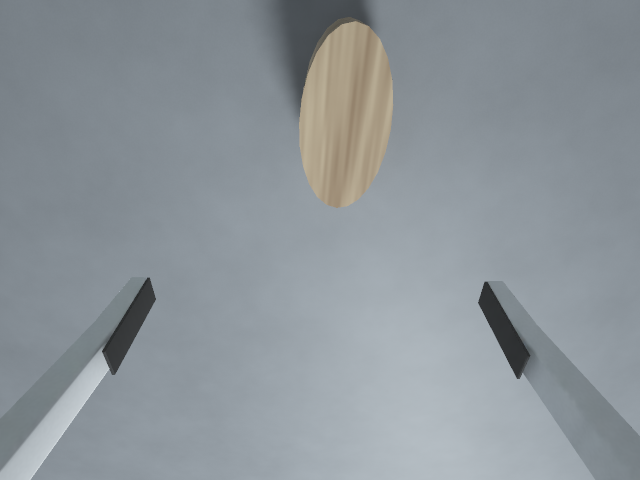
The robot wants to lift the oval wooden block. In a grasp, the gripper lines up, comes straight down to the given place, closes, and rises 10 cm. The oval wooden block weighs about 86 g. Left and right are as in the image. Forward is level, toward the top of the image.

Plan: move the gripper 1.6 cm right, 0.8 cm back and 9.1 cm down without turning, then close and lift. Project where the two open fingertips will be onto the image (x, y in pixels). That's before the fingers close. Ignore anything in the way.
(248, 190) and (446, 192)

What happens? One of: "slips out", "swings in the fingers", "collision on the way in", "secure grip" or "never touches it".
never touches it

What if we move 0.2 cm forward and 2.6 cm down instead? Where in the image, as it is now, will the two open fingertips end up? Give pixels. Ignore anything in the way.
(177, 239) and (458, 242)

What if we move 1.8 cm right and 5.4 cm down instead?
(239, 210) and (478, 212)

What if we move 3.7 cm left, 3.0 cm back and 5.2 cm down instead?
(131, 267) and (353, 270)

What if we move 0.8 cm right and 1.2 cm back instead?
(185, 314) and (497, 318)
